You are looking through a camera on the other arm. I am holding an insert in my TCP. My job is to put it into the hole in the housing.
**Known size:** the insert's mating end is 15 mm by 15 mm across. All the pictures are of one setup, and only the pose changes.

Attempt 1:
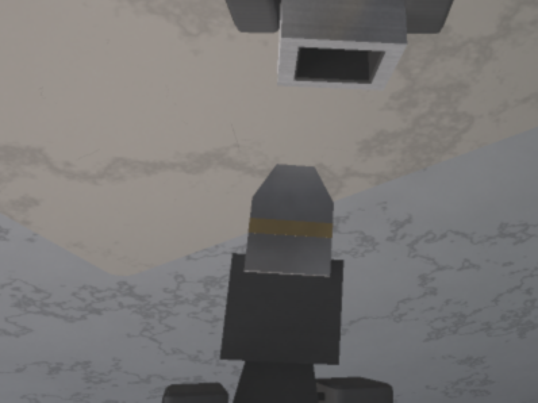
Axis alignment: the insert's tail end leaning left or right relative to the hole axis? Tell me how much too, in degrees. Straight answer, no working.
3° left
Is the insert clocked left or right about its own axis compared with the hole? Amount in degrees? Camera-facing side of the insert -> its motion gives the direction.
1° left
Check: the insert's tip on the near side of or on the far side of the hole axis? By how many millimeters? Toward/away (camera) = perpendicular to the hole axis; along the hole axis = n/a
3 mm to the near side
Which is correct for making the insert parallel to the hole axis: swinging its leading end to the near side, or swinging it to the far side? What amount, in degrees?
1° to the near side
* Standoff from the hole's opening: 24 mm

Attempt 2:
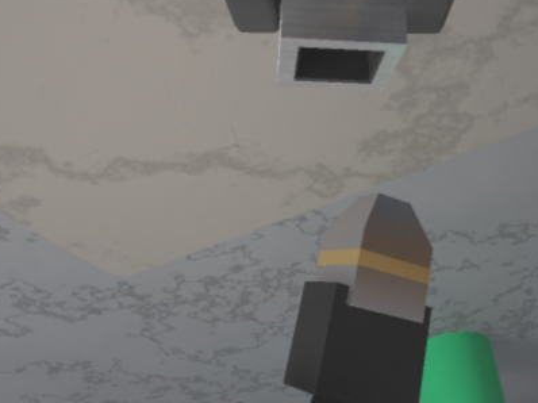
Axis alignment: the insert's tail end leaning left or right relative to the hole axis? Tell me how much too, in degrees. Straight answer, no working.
12° left
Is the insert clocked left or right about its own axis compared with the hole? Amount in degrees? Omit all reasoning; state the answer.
22° right
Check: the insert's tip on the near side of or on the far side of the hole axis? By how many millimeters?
5 mm to the near side
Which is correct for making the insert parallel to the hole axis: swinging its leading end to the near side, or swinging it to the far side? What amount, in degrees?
1° to the near side
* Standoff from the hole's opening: 31 mm

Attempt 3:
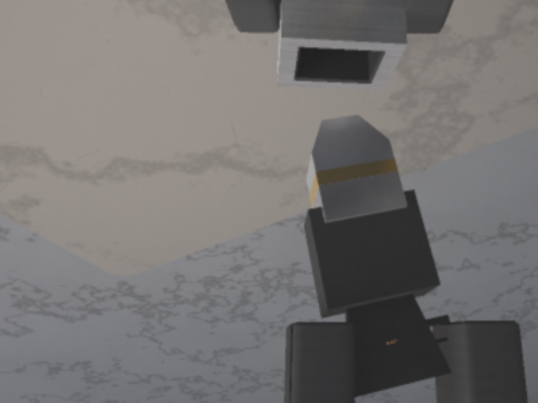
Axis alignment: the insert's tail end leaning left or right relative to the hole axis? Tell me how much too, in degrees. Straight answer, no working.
12° right
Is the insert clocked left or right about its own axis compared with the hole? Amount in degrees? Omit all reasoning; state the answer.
0°
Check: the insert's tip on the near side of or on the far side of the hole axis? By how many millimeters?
6 mm to the near side
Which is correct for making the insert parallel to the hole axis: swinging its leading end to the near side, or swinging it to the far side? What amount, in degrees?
4° to the near side
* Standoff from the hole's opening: 15 mm

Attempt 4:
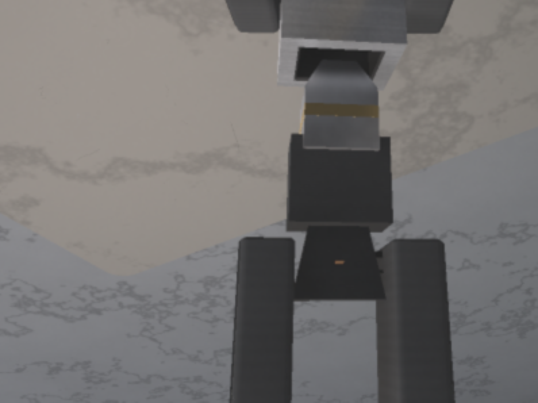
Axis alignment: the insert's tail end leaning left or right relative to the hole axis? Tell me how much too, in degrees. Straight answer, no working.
0°
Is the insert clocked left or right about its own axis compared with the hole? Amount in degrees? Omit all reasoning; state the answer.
0°
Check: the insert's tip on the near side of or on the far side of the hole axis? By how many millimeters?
0 mm
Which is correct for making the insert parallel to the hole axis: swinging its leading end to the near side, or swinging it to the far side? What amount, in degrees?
0°
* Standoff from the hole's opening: 0 mm

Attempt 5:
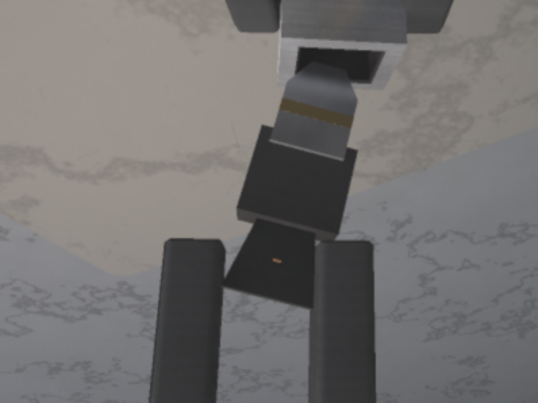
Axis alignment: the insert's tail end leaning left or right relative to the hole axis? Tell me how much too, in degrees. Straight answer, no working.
13° left
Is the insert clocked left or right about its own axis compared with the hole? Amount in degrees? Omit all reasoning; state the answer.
1° right
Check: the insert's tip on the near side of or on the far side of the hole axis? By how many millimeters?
1 mm to the far side
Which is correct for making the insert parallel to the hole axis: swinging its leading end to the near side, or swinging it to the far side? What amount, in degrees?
2° to the near side
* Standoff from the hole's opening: 1 mm

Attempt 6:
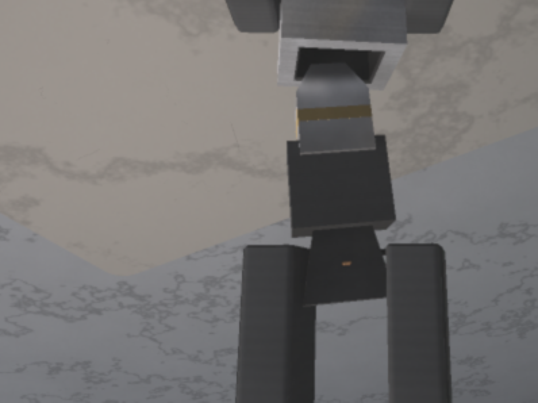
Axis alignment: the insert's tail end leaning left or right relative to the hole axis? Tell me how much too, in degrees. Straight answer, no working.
5° right
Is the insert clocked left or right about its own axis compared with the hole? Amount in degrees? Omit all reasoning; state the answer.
2° left
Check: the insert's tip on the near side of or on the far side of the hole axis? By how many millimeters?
1 mm to the far side
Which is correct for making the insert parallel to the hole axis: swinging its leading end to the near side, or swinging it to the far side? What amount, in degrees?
0°
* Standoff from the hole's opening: 0 mm

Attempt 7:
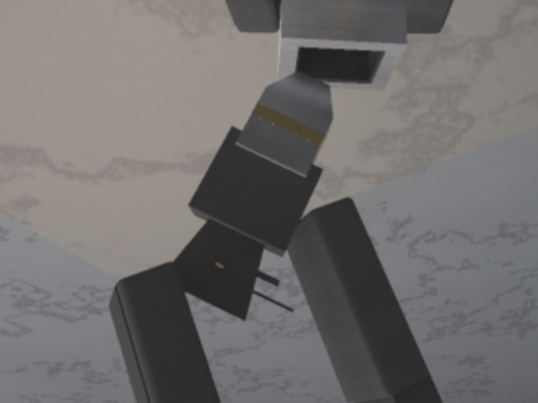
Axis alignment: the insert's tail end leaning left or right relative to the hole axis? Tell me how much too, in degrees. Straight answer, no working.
24° left
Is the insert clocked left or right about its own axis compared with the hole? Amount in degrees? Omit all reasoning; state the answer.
0°
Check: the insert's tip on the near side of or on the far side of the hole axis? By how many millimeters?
0 mm
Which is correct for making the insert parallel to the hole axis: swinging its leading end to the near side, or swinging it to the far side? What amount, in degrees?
1° to the near side
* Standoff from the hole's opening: 4 mm

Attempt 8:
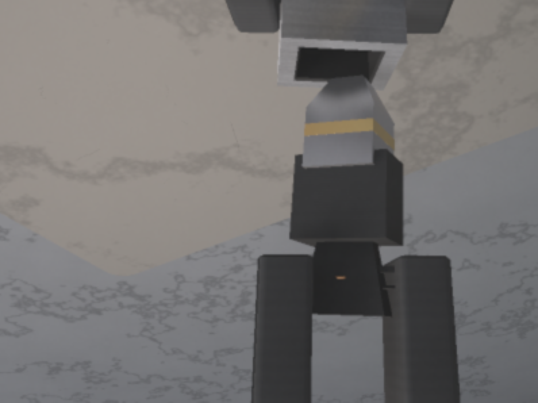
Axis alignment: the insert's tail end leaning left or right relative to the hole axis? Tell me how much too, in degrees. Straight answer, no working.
3° left
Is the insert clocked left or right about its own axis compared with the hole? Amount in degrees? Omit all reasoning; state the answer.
28° left
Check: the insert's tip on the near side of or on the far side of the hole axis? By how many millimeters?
3 mm to the far side
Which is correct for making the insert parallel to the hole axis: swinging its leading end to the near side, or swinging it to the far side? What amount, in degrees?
0°
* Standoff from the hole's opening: 3 mm
